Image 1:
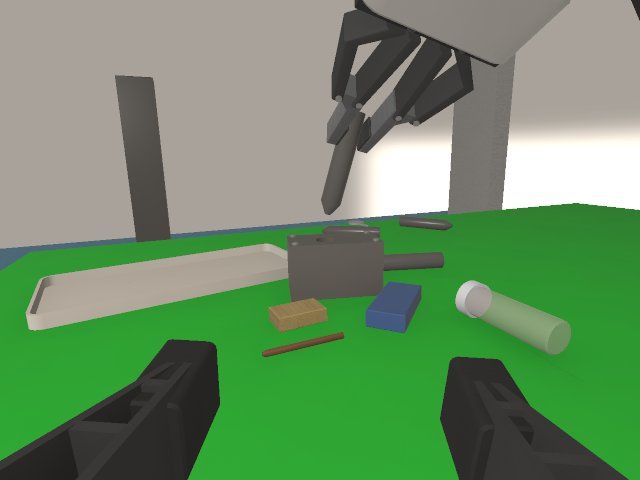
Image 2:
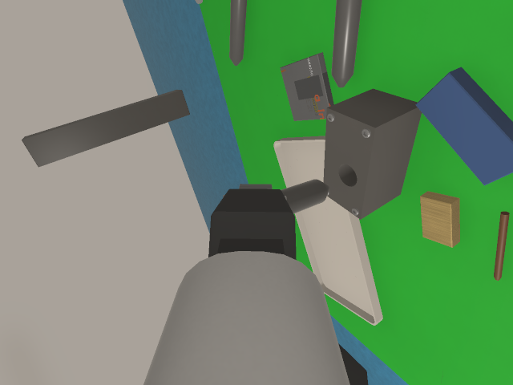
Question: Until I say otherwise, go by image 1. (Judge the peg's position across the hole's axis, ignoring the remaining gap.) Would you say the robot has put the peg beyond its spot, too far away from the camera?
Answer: No
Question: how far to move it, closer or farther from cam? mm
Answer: farther, 1.5 mm
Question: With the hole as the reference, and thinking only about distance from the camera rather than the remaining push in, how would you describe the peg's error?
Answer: Closer to the camera than the target
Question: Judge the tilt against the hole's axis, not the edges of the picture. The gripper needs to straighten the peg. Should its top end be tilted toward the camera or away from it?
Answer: away
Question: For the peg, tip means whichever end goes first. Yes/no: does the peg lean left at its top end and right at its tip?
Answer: no
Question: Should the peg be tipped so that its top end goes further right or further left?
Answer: left
